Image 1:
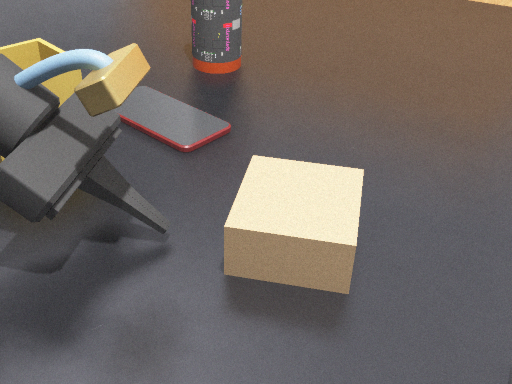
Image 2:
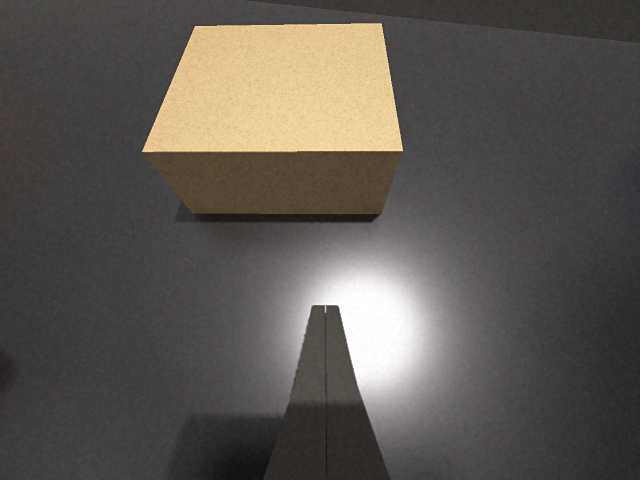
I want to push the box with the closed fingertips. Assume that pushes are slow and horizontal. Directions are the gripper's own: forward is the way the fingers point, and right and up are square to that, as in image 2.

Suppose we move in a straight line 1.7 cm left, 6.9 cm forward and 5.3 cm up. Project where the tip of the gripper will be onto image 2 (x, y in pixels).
(295, 158)

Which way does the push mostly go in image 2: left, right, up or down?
up

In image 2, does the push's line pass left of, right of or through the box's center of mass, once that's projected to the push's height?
Through it

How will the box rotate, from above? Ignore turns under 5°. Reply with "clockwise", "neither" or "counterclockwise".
neither
